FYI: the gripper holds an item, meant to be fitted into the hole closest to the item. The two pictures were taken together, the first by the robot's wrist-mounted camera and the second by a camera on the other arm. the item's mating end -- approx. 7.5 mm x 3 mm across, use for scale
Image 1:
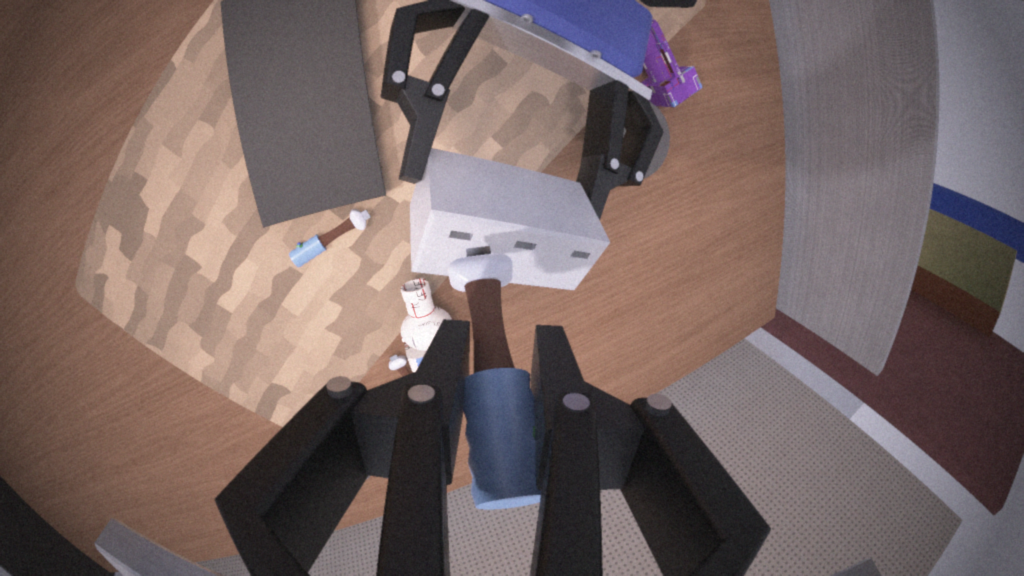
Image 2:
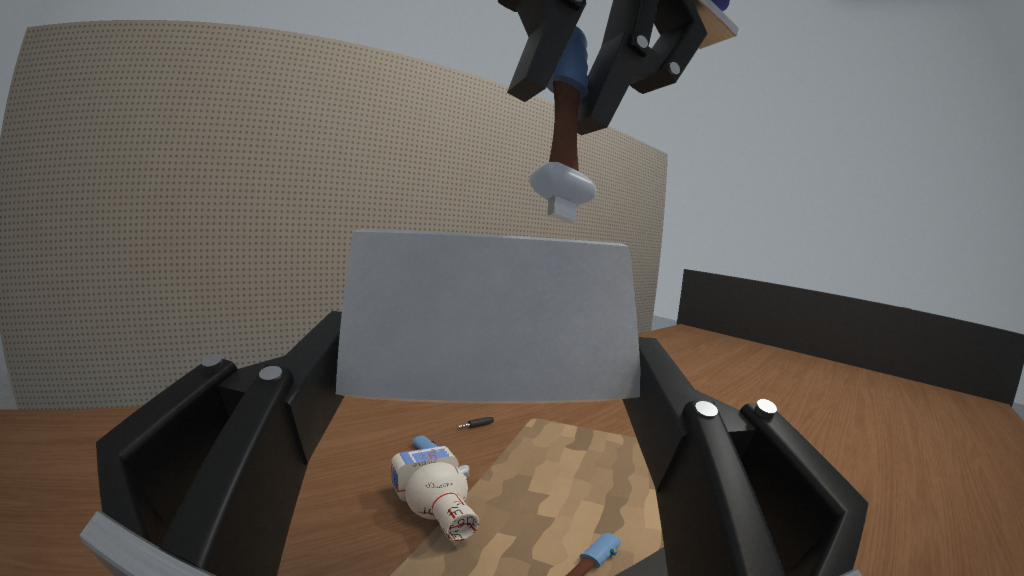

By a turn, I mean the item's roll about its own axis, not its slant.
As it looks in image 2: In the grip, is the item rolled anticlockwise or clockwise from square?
Clockwise
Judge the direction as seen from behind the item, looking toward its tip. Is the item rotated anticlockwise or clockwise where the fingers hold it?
Anticlockwise
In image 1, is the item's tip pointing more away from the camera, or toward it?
Away
